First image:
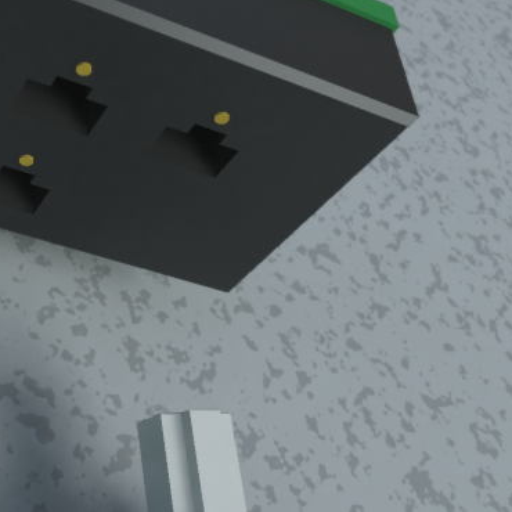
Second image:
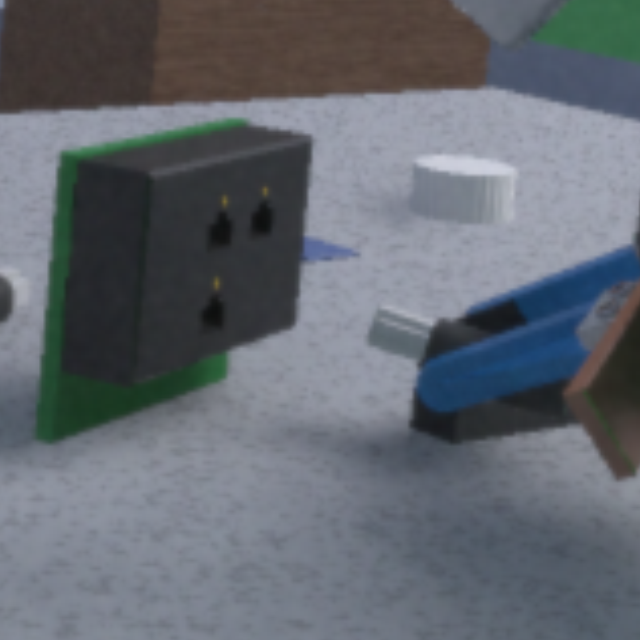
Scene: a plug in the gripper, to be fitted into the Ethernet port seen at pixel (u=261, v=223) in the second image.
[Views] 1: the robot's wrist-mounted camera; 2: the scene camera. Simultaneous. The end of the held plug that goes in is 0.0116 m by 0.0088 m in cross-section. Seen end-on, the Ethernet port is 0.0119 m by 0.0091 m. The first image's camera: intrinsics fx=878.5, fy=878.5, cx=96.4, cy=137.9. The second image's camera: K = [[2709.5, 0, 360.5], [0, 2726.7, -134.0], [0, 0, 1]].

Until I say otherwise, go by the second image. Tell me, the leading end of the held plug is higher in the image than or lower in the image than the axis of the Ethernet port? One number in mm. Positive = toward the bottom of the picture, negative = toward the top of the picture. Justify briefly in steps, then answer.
Tip at (374, 326), Ethernet port at (261, 223)
Gap along the axis ≈ 29.1 mm
Pushed straight in, it lands at (271, 304)
Its miss has a component of 77.4 px toward the bottom of the picture
Scale that way ≈ 4.05 px/mm
Offset = 77.4 / 4.05 = 19.1 mm
=> 19.1

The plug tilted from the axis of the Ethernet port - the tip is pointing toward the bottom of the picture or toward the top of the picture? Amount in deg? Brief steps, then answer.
Tip at (374, 326)
30 mm back along its center line: (488, 365)
If it were straight, that would be at (483, 349)
The difference has a component of 15.3 px toward the bottom of the picture
At about 4.17 px/mm, that's 15.3 / 4.17 = 3.7 mm
Its rear end leans asin(3.7 / 30) = 7° that way, so its tip points toward the top of the picture
=> Up, 7°

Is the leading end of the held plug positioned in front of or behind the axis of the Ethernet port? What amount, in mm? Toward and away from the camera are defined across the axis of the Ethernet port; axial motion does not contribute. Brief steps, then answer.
The second image: tip at (374, 326), Ethernet port at (261, 223)
The first image: tip at (183, 417), Ethernet port at (191, 153)
Let g be the gap along the axis, d the offset away from the second image's camera, and s the offset downward in the second image
s ≈ 19.1 mm
In the second image it looks 32.3 mm out along the axis: 0.89 g + 0.46 d - 0.01 s = 32.3
In the first image it looks -3.8 mm across the axis (right is positive): 0.69 d - 0.72 s = -3.8
Solving: g = 29.1 mm, d = 14.4 mm
=> Behind, 14.4 mm

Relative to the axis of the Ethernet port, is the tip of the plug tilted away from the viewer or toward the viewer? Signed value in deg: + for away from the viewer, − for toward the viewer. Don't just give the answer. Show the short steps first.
If it were straight, the plug would be seen about 65° from end-on
It's seen about 80° from end-on
Its rear end leans 80 - 65 = 15° away from the viewer, so its tip points toward the viewer
=> -15

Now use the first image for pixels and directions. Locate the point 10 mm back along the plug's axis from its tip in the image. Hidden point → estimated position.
(194, 491)

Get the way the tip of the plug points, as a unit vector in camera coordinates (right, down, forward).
[-0.10, -0.88, 0.46]

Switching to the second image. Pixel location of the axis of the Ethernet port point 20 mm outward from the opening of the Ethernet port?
(332, 237)

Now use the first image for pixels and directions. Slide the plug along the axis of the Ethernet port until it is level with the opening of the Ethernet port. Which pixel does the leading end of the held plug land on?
(174, 248)

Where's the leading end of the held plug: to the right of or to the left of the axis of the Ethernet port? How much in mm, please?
Left, 3.4 mm

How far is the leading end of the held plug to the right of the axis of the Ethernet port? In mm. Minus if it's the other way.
-3.4

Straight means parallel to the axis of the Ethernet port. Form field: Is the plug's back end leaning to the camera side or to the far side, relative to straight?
The back end leans 15° to the far side.
